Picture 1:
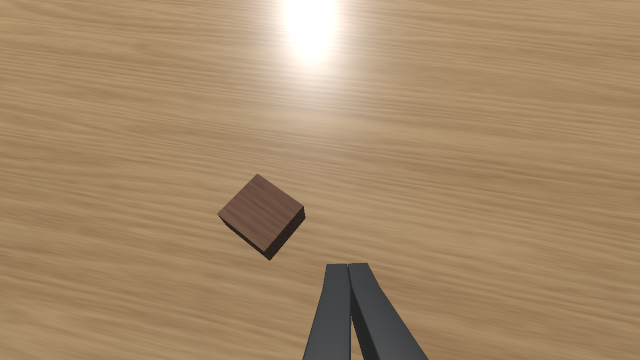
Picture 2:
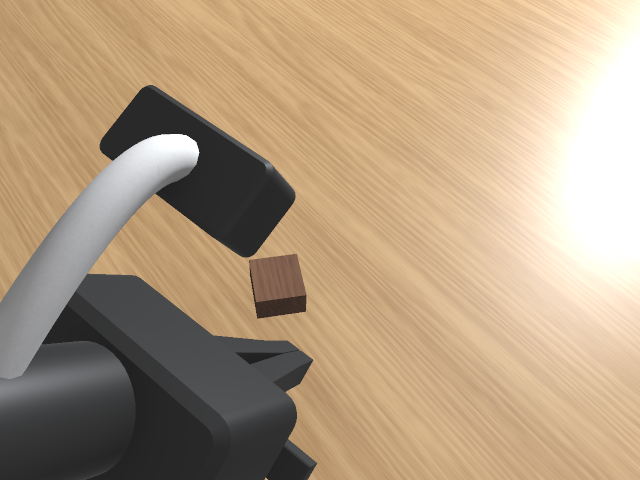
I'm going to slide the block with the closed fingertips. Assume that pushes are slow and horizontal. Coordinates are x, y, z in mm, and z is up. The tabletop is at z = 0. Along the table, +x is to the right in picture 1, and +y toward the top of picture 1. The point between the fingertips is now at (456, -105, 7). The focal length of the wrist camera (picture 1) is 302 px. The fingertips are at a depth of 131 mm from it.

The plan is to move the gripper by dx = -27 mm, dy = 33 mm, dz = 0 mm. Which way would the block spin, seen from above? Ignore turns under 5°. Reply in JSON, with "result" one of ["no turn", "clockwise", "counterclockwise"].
{"result": "counterclockwise"}

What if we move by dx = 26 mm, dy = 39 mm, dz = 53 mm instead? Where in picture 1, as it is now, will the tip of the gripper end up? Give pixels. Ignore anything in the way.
(427, 129)

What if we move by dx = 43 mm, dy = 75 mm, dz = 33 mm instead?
(437, 96)
